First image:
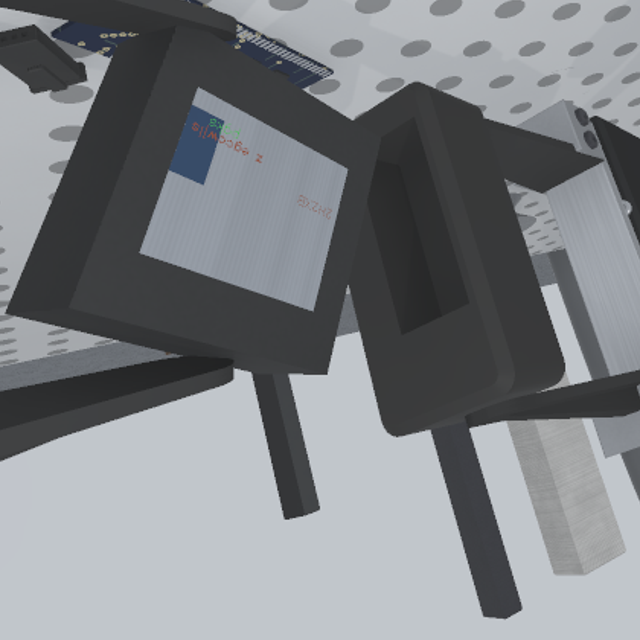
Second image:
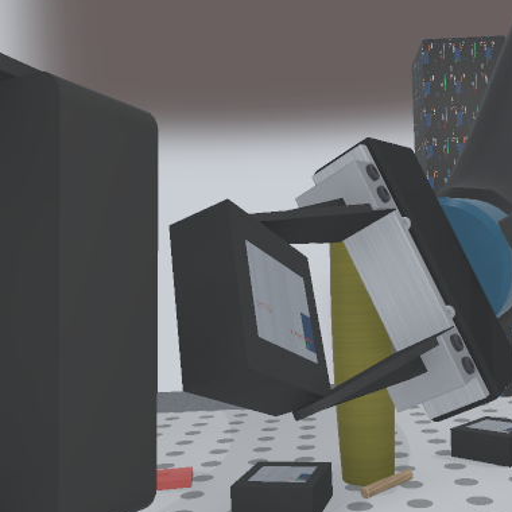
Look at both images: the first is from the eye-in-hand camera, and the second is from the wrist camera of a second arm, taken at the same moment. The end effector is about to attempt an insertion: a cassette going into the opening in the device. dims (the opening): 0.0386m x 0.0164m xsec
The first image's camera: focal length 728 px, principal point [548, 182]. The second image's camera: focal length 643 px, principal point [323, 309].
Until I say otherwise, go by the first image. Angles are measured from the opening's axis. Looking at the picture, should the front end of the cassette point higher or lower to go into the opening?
higher
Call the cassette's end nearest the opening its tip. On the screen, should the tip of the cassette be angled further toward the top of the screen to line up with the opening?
Yes
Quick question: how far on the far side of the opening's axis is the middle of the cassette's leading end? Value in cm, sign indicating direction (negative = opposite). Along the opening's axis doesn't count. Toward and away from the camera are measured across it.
-0.4
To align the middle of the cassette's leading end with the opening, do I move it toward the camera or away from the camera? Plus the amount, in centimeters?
Away, 0.4 cm
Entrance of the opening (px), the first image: [408, 223]
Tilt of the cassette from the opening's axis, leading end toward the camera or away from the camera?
Toward
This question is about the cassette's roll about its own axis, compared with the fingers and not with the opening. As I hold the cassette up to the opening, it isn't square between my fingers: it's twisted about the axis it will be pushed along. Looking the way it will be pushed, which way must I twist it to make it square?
Clockwise
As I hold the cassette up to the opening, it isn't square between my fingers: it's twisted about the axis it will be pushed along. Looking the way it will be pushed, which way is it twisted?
Counterclockwise
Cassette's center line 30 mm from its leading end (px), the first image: [139, 176]
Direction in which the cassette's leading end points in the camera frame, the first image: [0.54, 0.39, 0.74]
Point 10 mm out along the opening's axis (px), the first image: [371, 217]
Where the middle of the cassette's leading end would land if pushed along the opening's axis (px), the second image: [114, 287]
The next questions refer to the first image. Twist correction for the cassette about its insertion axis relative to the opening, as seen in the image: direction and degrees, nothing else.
counterclockwise 19°
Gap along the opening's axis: 2.5 cm
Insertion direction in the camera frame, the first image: [0.48, 0.15, 0.86]
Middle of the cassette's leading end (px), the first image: [322, 252]
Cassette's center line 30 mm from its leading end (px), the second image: [281, 329]
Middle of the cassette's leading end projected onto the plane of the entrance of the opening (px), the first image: [421, 261]
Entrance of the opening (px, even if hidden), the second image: [112, 334]
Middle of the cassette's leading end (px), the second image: [205, 291]
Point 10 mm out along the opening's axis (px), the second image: [153, 333]
